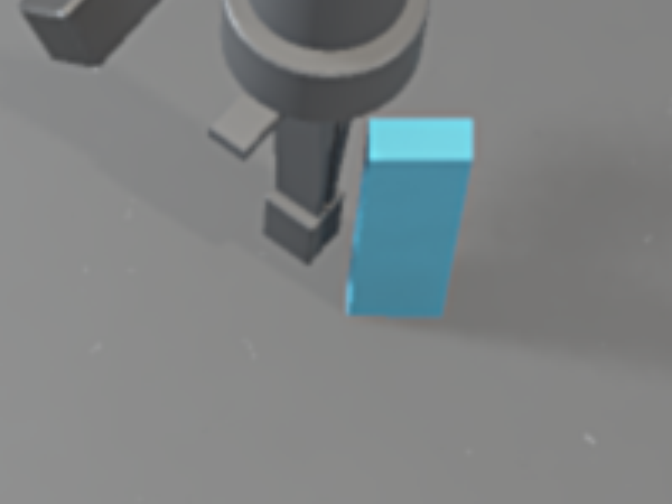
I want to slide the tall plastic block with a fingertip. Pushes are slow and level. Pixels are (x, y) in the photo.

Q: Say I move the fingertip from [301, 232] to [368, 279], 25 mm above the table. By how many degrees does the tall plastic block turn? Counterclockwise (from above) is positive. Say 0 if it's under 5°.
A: 25
